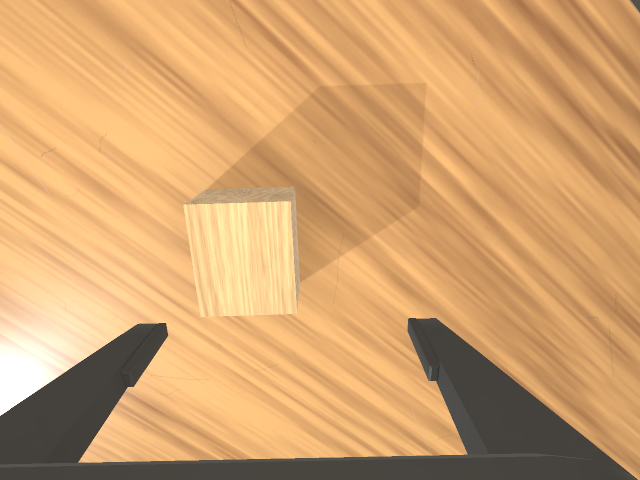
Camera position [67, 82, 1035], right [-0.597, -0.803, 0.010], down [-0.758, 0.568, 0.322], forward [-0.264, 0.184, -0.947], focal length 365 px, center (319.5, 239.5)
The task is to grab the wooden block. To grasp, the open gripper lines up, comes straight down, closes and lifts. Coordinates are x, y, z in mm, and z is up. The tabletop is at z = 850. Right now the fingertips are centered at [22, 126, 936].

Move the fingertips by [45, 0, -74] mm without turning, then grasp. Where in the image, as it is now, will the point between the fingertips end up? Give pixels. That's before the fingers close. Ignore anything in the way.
[239, 174]

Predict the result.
The fingers miss it, and close on air.

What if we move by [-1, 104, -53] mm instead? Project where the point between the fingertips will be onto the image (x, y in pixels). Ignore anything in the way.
[132, 378]

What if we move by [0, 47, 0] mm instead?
[177, 399]

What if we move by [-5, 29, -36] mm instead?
[248, 325]

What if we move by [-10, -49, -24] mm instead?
[417, 238]
